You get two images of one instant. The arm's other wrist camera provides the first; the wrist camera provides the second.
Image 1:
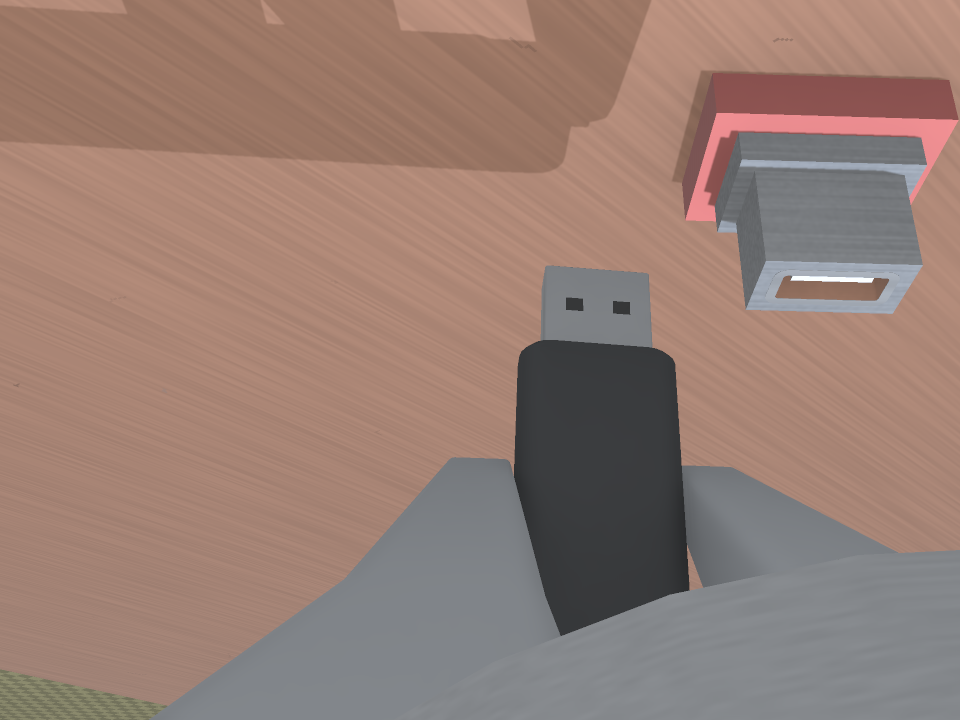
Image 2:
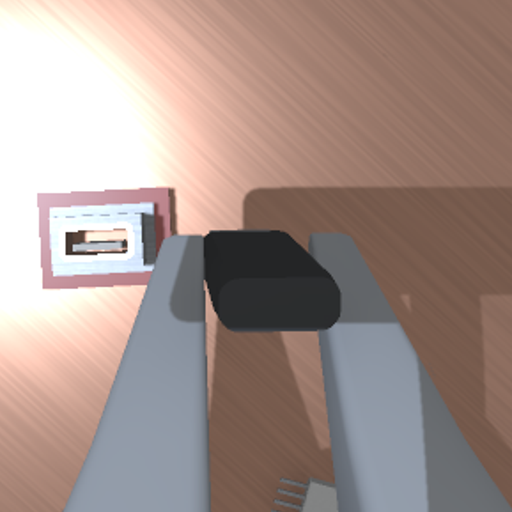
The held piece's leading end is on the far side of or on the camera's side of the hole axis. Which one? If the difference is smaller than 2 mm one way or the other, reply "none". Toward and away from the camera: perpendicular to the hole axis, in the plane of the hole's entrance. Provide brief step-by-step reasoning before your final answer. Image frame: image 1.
Leading end at (594, 280), hole at (831, 288)
Gap along the axis ≈ 0.6 mm
Pushed straight in, it lands at (594, 276)
Its miss has a component of 37.3 px towards the camera
Scale that way ≈ 4.65 px/mm
Offset = 37.3 / 4.65 = 8.0 mm
Answer: Camera's side
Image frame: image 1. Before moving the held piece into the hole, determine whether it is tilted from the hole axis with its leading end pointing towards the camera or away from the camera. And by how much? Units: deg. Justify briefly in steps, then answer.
Leading end at (594, 280)
30 mm back along its center line: (597, 505)
If it were straight, that would be at (603, 521)
The difference has a component of 14.3 px towards the camera
At about 3.89 px/mm, that's 14.3 / 3.89 = 3.7 mm
Its rear end leans asin(3.7 / 30) = 7° that way, so its leading end points away from the camera
Answer: Away, 7°
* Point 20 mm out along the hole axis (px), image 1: (855, 441)
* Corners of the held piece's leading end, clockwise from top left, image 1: (545, 263), (649, 271), (642, 296), (541, 288)
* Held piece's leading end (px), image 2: (240, 241)
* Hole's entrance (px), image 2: (96, 242)
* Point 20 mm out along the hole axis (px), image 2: (83, 247)
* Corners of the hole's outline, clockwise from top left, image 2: (64, 231), (127, 228), (128, 253), (65, 256)
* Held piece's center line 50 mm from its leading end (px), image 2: (277, 300)
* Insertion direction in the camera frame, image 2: [0.01, -0.05, 1.00]
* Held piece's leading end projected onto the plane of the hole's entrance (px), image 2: (239, 240)
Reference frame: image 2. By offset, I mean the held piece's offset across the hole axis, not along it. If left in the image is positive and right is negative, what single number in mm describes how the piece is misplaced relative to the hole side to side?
-28.2 mm
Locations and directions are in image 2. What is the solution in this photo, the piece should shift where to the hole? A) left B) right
A
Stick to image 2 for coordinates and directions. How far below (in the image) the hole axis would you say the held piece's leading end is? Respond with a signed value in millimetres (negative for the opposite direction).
-0.3
